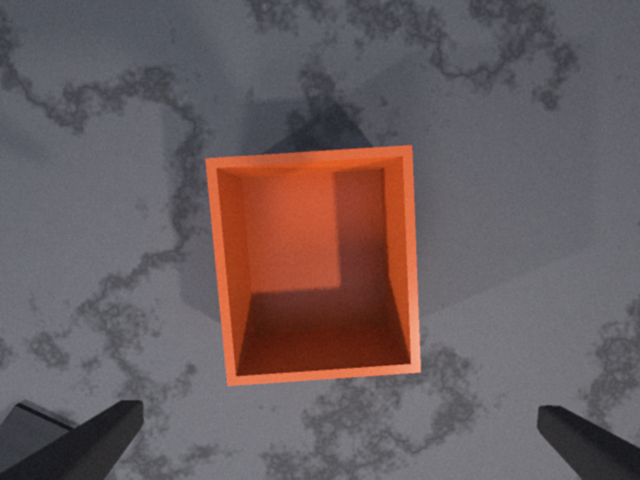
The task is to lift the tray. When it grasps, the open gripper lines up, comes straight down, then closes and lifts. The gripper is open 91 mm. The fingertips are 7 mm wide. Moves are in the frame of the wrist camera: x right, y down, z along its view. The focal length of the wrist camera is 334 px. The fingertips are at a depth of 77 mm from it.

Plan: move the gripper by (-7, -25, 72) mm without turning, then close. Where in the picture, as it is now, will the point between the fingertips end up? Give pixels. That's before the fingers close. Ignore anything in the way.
(316, 274)

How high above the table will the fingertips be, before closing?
43 mm

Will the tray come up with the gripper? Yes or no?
Yes

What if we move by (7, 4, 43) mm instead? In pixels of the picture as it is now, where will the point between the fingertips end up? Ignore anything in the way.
(354, 363)

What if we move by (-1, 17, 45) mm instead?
(331, 397)

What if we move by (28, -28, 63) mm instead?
(400, 270)

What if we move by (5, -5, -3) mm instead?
(366, 400)

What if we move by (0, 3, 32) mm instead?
(335, 373)

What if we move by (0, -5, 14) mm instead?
(337, 370)

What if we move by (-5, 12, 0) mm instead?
(320, 469)
